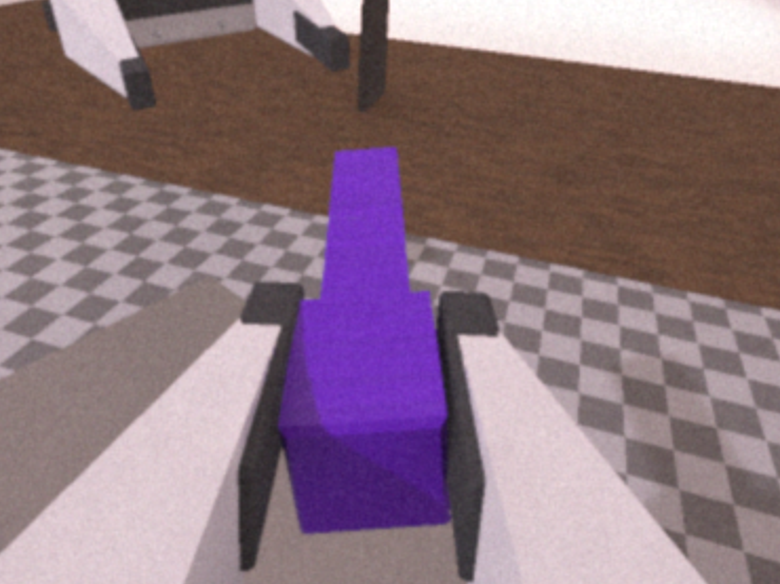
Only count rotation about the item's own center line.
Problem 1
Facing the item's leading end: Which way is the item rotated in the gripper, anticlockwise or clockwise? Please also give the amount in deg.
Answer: 7° clockwise
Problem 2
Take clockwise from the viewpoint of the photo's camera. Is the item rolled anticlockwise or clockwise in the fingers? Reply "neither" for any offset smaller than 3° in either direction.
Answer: Anticlockwise
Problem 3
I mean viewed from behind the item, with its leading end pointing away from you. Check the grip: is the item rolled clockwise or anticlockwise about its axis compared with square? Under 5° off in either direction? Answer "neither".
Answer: Anticlockwise
